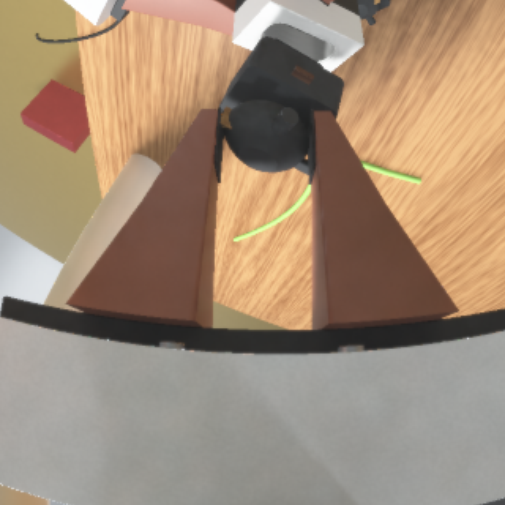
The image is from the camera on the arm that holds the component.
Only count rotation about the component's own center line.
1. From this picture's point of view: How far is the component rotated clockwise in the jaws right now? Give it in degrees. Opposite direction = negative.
26.0

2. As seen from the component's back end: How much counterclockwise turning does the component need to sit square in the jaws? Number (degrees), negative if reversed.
26.0

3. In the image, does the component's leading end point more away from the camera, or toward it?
away

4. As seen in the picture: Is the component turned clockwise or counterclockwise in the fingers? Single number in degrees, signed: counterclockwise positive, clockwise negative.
-26.0
